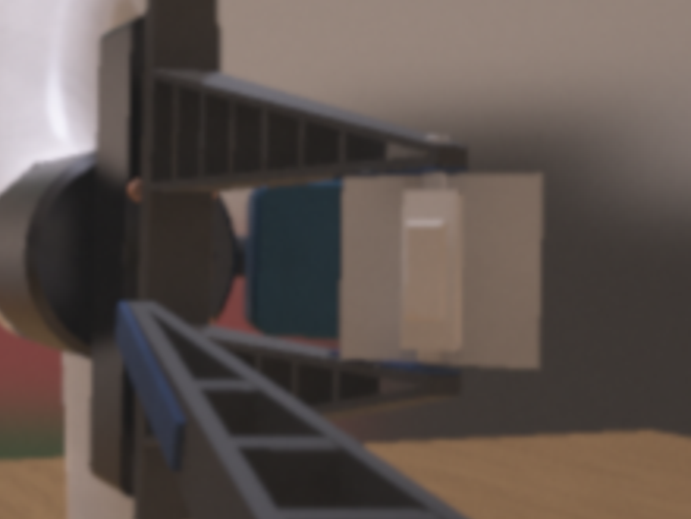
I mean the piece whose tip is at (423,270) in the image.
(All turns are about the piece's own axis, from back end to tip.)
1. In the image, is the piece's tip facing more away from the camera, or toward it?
Toward
